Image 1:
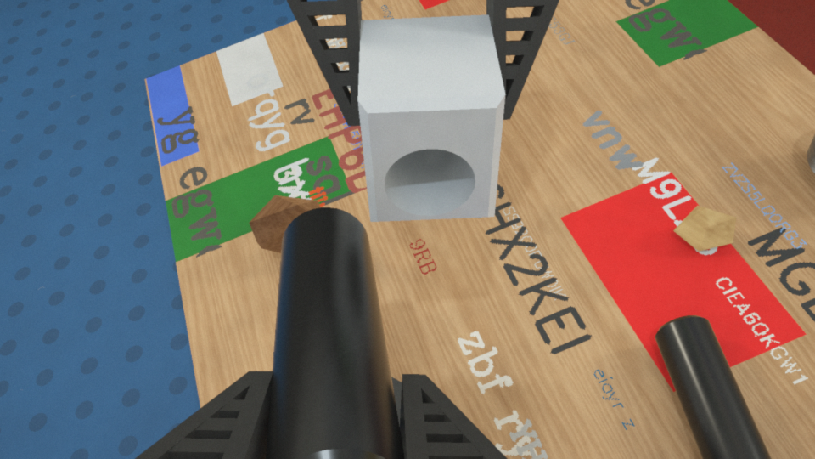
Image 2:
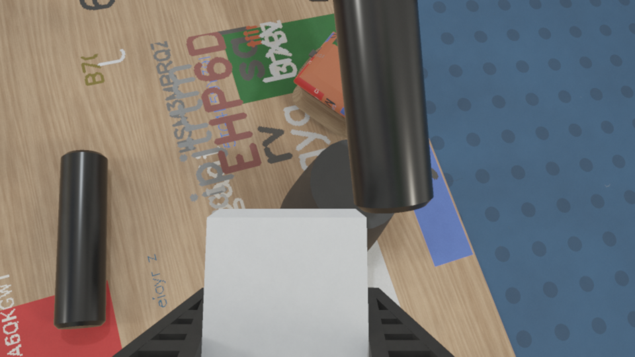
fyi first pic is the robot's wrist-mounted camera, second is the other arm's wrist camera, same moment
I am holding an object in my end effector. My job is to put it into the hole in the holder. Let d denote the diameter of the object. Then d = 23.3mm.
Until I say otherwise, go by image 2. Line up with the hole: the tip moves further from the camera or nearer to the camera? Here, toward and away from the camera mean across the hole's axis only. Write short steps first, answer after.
Image 2: tip at (394, 205), hole at (294, 220)
Image 1: tip at (325, 243), hole at (429, 184)
Let g be the gap along the axis, d the offset away from image 2's camera, and s the offset to the right in image 2
s ≈ 27.7 mm
In image 2 it looks 4.5 mm out along the axis: 0.99 g - 0.11 d + 0.01 s = 4.5
In image 1 it looks 13.8 mm out along the axis: 0.69 g + 0.72 d - 0.07 s = 13.8
Solving: g = 6.1 mm, d = 16.1 mm
Answer: Nearer

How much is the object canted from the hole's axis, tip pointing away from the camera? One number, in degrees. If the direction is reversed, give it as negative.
20

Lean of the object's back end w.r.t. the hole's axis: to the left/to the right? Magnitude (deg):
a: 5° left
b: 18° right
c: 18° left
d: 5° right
a

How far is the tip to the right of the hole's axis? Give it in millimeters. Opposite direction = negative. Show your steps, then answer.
Tip at (394, 205), hole at (294, 220)
Gap along the axis ≈ 6.0 mm
Pushed straight in, it lands at (394, 226)
Its miss has a component of 99.3 px to the right
Scale that way ≈ 3.59 px/mm
Offset = 99.3 / 3.59 = 27.7 mm
Answer: 27.7
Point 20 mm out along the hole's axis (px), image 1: (433, 241)
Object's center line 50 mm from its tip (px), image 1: (330, 358)
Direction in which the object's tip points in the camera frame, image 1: [-0.13, -0.46, 0.88]
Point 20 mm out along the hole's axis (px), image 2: (295, 147)
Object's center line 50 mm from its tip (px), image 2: (377, 32)
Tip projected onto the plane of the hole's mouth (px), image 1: (326, 226)

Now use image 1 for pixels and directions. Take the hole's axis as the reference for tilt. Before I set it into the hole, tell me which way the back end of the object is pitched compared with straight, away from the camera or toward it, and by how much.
Toward the camera by 20°

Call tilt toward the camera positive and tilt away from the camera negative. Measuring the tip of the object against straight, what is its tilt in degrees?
-20°
